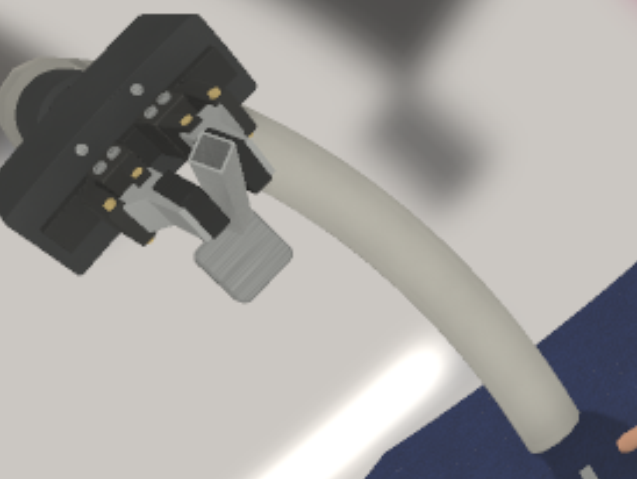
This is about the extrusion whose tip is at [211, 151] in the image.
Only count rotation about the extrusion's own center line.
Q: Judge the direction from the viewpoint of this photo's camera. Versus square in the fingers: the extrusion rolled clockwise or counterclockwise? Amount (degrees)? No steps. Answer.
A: counterclockwise, 19°
